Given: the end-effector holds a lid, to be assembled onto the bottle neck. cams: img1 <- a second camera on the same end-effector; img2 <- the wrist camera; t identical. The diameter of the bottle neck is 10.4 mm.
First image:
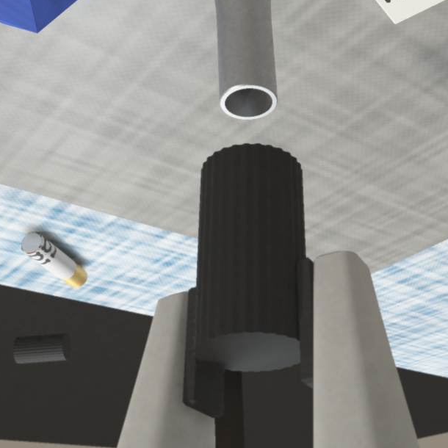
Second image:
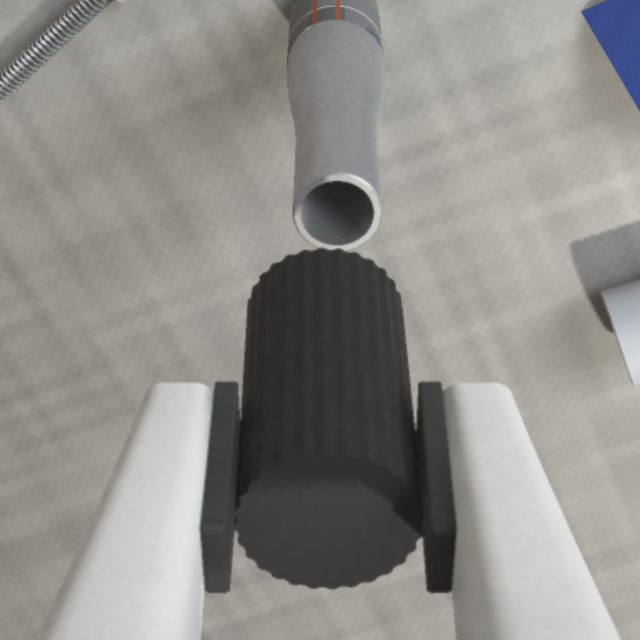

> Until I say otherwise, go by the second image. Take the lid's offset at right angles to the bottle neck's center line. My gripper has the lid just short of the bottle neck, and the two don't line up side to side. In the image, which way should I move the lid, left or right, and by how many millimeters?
Right, 1 mm
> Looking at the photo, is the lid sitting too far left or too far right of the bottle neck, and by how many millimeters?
Too far left, 1 mm
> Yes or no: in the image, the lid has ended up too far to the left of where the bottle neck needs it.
Yes
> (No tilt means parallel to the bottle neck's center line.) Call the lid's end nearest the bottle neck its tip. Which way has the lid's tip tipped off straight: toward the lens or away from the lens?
Toward the lens, by 4°.
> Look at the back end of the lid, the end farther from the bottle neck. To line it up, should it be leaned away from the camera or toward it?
Toward it
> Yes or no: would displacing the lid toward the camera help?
Yes
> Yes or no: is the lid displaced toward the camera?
No
